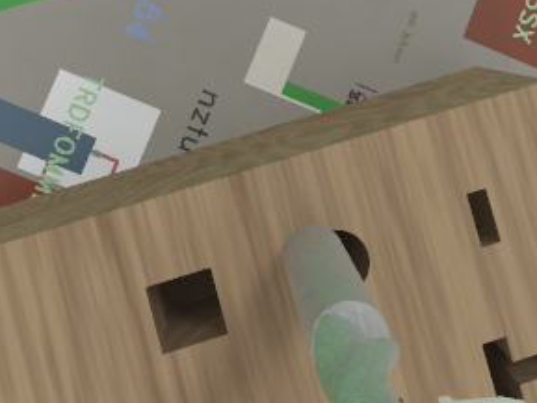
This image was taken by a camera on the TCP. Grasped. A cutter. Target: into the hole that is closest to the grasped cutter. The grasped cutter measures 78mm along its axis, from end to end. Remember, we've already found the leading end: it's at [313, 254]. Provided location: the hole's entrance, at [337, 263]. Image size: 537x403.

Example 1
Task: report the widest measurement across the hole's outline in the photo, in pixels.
67 px
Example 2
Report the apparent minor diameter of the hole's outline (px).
64 px
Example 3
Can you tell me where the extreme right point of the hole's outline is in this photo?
[369, 262]
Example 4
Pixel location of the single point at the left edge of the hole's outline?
[305, 264]
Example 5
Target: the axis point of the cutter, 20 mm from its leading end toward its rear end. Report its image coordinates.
[332, 298]
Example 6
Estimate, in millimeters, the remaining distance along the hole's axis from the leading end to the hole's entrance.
Hard to tell from nearly end-on: about 0 to 6 mm. A look from the side would settle it.
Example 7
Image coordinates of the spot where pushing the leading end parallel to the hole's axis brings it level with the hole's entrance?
[313, 254]
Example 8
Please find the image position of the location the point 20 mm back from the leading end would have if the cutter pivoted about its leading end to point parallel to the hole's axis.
[335, 297]
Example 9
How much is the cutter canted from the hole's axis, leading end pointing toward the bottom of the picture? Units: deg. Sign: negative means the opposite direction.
0
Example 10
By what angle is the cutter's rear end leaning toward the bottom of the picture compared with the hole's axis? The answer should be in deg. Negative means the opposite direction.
0
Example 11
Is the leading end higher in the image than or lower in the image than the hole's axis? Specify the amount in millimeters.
higher, 1 mm
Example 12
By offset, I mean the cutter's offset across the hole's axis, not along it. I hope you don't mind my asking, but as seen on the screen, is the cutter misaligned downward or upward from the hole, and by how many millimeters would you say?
Upward, 1 mm
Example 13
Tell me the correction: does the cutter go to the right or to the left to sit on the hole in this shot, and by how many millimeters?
To the right, 3 millimeters
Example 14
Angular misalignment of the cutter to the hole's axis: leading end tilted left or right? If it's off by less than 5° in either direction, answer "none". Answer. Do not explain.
none
